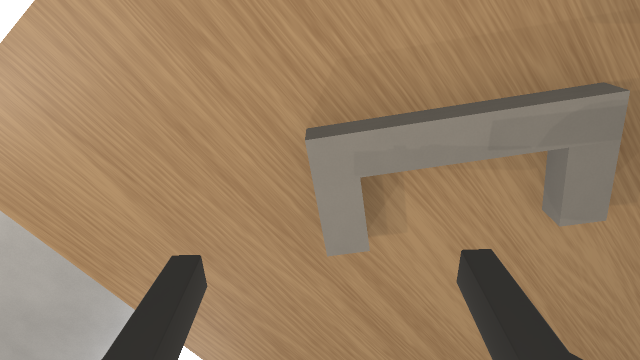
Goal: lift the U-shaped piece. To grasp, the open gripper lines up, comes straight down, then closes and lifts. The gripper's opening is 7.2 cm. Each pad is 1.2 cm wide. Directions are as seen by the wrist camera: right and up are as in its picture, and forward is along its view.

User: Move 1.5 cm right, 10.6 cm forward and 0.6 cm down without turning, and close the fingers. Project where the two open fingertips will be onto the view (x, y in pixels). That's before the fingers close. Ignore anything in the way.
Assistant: [287, 238] and [416, 235]

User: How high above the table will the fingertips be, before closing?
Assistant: 0.6 cm

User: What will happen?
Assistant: It's held firmly, and lifts cleanly.

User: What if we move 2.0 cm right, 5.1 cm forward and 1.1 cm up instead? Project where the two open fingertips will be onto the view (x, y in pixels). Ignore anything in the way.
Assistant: [289, 216] and [463, 212]
